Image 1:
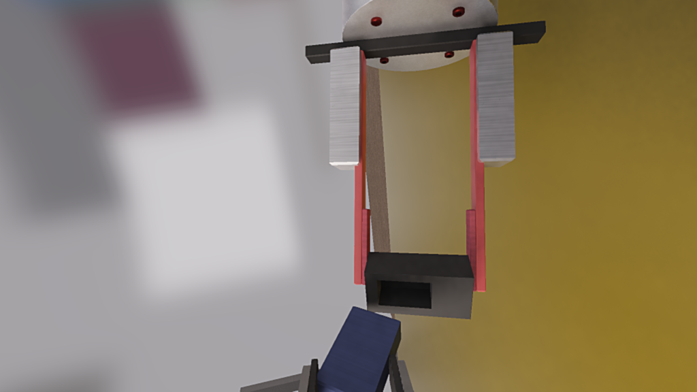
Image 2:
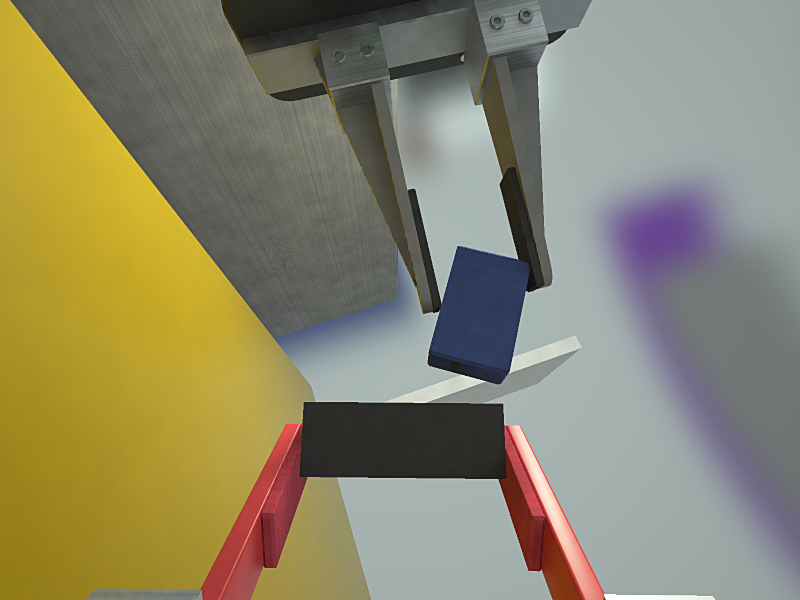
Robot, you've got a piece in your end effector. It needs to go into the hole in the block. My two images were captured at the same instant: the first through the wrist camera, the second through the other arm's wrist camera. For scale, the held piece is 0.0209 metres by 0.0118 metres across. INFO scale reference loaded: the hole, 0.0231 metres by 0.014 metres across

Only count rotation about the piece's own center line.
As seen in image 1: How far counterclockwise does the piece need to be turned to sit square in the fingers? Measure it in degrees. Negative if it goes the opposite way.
-5
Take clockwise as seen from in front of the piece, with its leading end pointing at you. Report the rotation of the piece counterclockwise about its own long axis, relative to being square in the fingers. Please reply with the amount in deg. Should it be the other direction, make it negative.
-5
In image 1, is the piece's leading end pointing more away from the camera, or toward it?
Away
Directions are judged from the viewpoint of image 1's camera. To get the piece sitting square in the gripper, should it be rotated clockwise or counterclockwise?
Clockwise
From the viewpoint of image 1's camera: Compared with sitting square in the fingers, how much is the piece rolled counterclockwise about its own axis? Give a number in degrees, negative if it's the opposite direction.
5
